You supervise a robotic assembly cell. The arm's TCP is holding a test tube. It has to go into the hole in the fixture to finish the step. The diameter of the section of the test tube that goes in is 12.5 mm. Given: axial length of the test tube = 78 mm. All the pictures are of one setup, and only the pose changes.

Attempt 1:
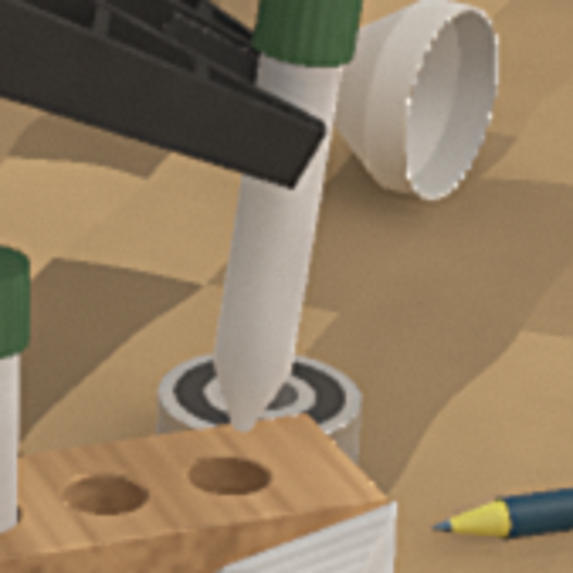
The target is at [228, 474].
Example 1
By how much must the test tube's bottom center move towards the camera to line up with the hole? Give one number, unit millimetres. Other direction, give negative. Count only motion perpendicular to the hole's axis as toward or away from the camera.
-5

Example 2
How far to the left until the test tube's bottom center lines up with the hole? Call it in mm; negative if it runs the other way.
+2

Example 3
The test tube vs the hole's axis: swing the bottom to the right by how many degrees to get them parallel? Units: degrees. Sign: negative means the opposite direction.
+6
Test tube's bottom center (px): [241, 426]
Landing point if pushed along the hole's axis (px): [238, 488]
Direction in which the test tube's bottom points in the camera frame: [-0.12, 0.92, 0.37]

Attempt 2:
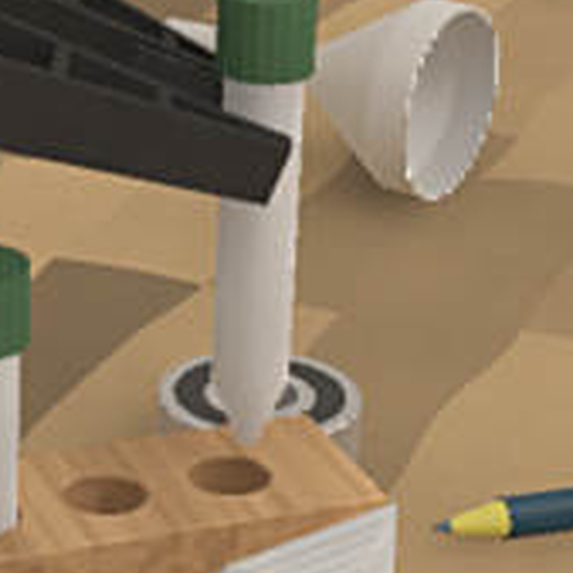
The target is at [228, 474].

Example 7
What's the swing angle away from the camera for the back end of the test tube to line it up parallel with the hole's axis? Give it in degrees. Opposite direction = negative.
0

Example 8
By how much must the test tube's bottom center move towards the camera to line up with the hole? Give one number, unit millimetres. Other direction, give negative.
+5

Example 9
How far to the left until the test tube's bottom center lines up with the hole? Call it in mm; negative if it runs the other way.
+3

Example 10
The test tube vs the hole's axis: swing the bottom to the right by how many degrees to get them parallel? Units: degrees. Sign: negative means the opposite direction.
0
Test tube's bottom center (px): [246, 440]
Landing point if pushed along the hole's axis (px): [245, 461]
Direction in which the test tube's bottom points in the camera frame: [-0.02, 0.93, 0.37]

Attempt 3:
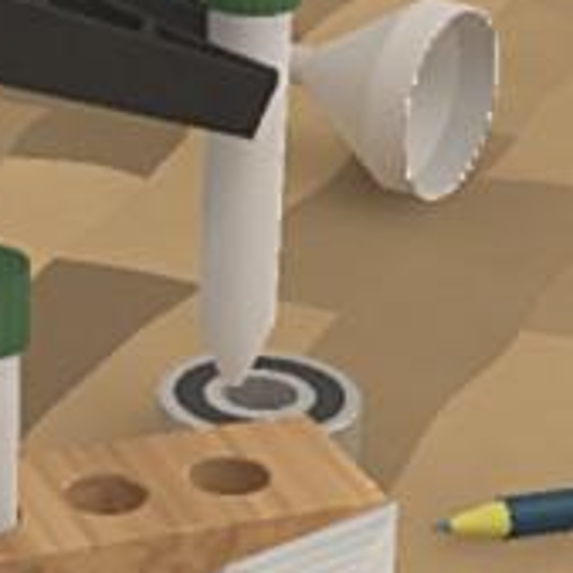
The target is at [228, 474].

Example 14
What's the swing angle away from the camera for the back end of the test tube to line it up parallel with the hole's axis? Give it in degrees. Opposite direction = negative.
0

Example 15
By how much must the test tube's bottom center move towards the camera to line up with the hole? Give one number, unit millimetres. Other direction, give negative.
0

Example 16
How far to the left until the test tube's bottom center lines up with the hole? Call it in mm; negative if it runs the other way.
0

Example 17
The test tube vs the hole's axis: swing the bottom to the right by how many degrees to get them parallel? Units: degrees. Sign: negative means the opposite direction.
0
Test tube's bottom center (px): [233, 382]
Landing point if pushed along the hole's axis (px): [228, 474]
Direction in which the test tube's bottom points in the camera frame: [-0.02, 0.93, 0.37]

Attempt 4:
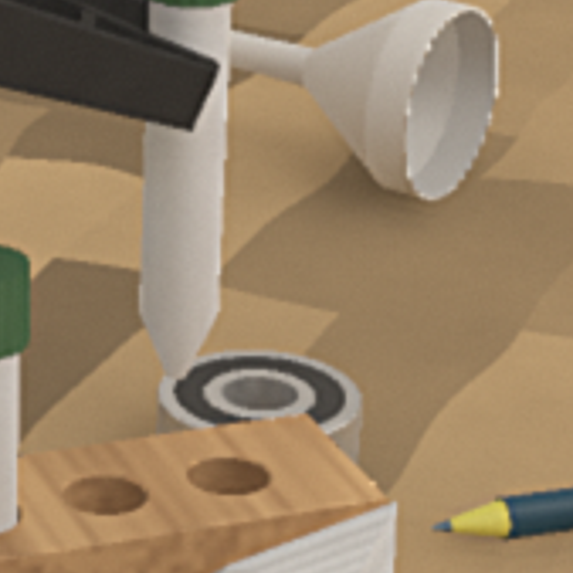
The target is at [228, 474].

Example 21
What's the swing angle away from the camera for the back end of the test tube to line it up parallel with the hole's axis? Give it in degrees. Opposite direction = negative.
0

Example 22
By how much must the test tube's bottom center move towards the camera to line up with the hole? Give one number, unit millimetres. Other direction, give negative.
-1

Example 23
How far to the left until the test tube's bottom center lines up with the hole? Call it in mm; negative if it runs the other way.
-9

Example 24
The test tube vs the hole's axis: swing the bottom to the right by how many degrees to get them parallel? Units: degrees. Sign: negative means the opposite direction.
0
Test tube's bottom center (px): [175, 374]
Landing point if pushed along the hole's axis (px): [172, 475]
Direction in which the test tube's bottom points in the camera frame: [-0.02, 0.93, 0.37]

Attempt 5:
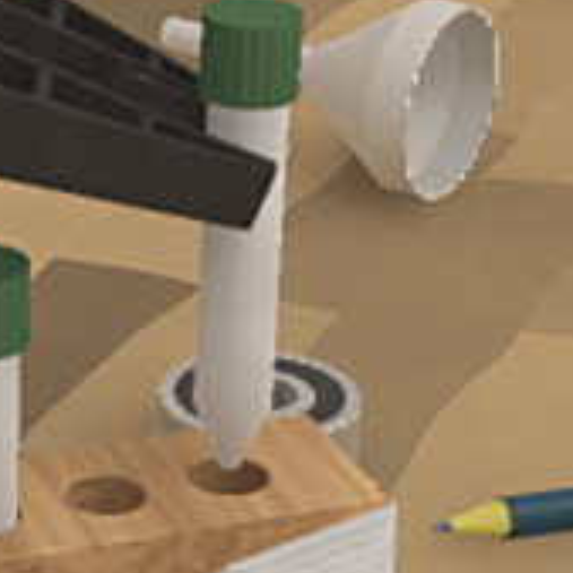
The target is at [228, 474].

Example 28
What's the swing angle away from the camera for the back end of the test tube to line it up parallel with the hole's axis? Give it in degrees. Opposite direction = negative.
0

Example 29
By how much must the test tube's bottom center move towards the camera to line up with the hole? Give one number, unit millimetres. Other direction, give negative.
0

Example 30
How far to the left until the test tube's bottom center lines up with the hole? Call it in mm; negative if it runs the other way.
0

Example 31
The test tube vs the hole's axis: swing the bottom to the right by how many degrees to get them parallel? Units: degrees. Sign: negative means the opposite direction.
0
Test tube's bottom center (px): [229, 465]
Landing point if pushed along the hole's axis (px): [228, 474]
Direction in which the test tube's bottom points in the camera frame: [-0.02, 0.93, 0.37]

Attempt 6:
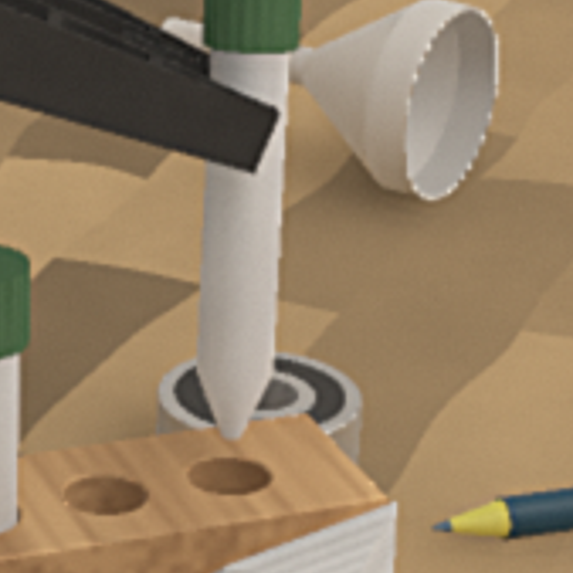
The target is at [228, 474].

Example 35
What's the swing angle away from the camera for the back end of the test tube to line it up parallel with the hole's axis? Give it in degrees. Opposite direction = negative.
-10

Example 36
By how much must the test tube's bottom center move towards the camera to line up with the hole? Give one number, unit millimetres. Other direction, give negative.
+4

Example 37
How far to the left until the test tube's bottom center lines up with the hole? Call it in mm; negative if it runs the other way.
0

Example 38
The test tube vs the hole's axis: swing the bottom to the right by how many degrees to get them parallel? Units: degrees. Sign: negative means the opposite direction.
0
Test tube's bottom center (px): [231, 436]
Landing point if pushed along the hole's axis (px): [230, 461]
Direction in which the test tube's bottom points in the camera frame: [-0.03, 0.98, 0.21]

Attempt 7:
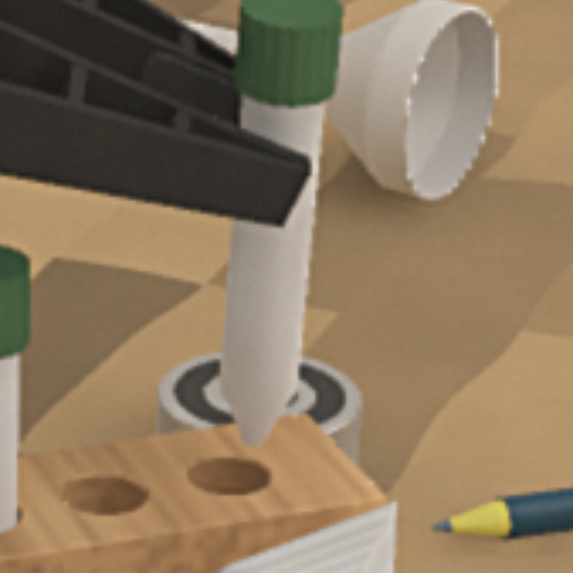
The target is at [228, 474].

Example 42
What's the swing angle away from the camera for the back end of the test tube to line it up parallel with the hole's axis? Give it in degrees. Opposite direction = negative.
+6

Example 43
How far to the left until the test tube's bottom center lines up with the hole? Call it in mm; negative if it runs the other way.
+4

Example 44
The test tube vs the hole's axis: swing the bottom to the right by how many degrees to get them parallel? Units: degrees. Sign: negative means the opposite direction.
+2
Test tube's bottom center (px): [252, 441]
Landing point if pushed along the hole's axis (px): [251, 475]
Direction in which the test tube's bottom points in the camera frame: [-0.04, 0.88, 0.47]

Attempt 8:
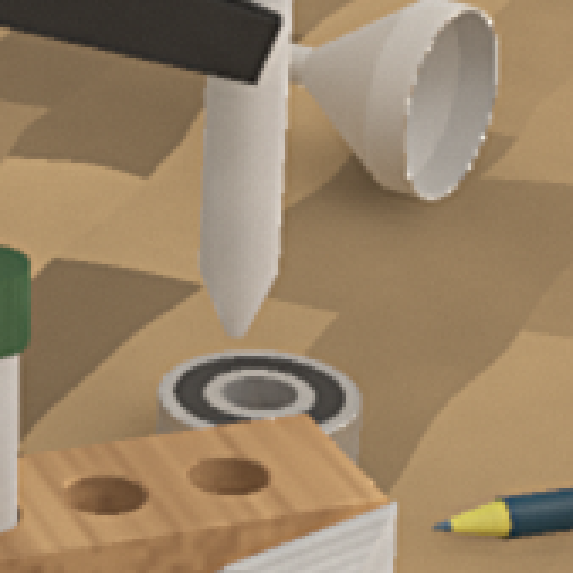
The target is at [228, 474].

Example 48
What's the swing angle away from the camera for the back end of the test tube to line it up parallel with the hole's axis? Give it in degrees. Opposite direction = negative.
+1

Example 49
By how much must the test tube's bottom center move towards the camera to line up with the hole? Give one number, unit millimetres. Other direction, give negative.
-3

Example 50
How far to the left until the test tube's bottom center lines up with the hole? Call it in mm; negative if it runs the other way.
0

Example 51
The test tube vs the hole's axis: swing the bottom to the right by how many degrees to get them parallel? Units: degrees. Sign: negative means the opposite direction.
0
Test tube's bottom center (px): [235, 332]
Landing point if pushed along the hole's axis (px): [228, 483]
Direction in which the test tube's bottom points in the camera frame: [-0.02, 0.92, 0.38]
